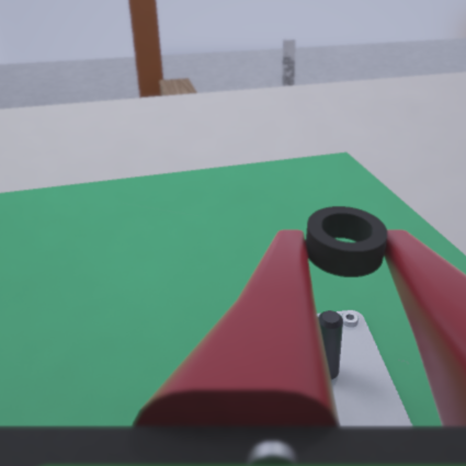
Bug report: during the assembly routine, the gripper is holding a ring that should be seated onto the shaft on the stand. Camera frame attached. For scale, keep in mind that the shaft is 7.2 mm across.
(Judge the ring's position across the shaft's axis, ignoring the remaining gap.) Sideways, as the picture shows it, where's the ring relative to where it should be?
Too far right
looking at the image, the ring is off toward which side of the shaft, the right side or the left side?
the right side
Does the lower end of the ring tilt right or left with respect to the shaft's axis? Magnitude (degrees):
left, 3°
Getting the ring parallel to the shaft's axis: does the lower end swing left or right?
right
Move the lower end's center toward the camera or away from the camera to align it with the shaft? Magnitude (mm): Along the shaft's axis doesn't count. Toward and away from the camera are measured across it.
away, 12.4 mm
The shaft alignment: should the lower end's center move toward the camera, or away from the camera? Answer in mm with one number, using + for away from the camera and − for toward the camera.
12.4
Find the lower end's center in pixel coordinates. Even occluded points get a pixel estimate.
[343, 252]
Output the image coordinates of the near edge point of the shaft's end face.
[330, 322]
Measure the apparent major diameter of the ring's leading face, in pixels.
79 px
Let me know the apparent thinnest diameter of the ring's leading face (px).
46 px
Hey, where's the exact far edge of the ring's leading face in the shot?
[344, 231]
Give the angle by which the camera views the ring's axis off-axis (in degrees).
54°
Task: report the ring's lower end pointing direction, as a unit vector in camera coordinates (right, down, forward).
[-0.04, 0.90, 0.42]
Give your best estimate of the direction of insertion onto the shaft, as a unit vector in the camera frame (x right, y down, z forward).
[0.00, 0.92, 0.40]
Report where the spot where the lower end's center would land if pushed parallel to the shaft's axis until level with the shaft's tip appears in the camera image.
[336, 351]
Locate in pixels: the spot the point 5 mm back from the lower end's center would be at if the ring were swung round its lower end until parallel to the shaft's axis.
[344, 234]
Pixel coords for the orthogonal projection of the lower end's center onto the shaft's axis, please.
[337, 224]
